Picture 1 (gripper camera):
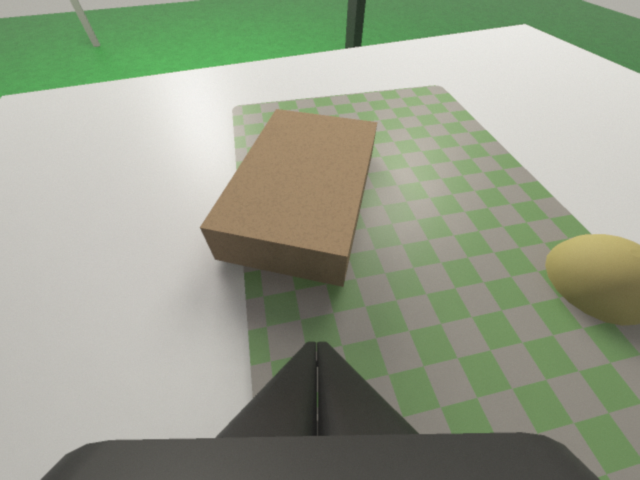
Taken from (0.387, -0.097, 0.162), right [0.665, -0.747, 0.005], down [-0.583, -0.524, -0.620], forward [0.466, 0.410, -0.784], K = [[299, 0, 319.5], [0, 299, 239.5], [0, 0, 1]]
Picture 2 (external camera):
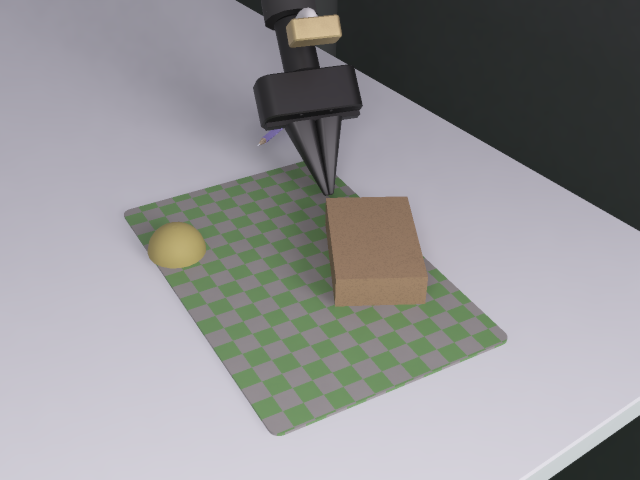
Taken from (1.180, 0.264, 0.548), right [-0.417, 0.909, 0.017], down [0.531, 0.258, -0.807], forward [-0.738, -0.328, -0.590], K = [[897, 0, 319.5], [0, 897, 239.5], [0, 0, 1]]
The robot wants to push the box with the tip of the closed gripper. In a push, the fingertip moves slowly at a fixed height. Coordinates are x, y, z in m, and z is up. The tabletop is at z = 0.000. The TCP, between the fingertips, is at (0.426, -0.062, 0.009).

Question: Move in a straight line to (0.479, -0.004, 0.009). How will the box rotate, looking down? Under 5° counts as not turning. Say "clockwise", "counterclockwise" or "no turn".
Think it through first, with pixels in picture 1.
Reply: The push goes from (316, 344) to (306, 228).
In picture 1, it goes mostly up.
The center of mass is at (304, 183). Projected to the push's height, it's at (304, 191).
The push's line passes through the center of mass.
Pushing up, through the center of mass, slides it with almost no turn.
Answer: no turn
